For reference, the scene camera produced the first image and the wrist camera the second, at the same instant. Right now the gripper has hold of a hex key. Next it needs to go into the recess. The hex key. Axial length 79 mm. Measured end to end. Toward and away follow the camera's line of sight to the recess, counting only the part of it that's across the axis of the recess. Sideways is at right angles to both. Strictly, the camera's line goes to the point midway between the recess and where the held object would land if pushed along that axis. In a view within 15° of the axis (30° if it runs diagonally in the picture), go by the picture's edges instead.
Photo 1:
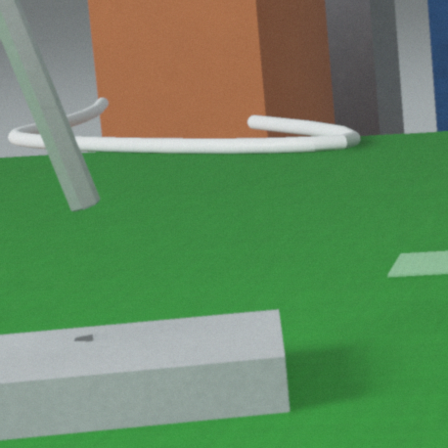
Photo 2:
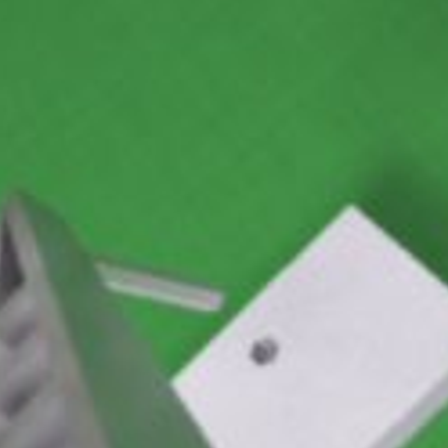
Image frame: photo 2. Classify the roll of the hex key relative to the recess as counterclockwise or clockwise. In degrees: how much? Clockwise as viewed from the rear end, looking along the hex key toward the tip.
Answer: Hard to tell from this view: probably between 38° clockwise and 3° clockwise. I'd look again from closer, or from another side.

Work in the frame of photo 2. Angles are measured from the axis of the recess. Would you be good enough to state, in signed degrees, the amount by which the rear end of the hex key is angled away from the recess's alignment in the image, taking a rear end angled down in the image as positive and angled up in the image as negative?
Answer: +16°

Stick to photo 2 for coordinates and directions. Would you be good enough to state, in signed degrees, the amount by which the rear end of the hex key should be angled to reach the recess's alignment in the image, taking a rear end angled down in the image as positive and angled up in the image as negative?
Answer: -16°

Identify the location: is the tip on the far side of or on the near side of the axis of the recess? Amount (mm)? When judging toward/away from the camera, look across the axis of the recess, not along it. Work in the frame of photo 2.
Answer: 1.9 mm to the far side

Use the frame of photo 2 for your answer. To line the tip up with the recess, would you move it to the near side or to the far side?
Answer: near side
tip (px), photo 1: (86, 206)
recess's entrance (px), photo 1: (91, 337)
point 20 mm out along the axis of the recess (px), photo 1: (74, 183)
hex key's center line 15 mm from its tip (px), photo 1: (41, 96)
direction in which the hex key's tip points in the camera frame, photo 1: [0.34, 0.92, 0.21]
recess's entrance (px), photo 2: (264, 351)
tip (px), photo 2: (213, 297)
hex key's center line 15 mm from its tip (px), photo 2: (145, 280)
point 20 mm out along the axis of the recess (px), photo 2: (206, 302)
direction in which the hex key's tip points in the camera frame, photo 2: [0.70, 0.15, 0.70]
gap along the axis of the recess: 16.6 mm
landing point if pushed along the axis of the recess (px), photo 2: (261, 338)
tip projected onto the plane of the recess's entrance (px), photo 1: (100, 334)
